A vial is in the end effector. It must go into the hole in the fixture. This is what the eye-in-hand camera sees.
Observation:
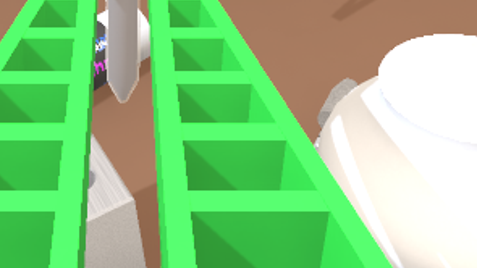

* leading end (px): [122, 100]
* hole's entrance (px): [78, 179]
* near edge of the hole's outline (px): [80, 191]
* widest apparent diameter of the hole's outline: 33 px
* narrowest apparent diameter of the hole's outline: 24 px
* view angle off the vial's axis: 48°
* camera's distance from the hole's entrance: 22.5 cm
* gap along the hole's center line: 33.9 mm
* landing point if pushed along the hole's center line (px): [139, 200]

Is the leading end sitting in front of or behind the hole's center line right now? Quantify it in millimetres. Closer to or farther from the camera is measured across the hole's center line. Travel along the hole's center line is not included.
in front, 12.7 mm

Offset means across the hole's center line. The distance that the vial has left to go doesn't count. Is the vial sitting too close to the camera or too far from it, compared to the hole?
Too close

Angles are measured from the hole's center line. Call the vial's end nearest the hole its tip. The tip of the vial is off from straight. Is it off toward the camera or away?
away

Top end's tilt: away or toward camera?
toward

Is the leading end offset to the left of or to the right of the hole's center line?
right

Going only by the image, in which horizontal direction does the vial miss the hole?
Rightward

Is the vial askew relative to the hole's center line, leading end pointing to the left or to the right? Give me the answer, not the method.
left
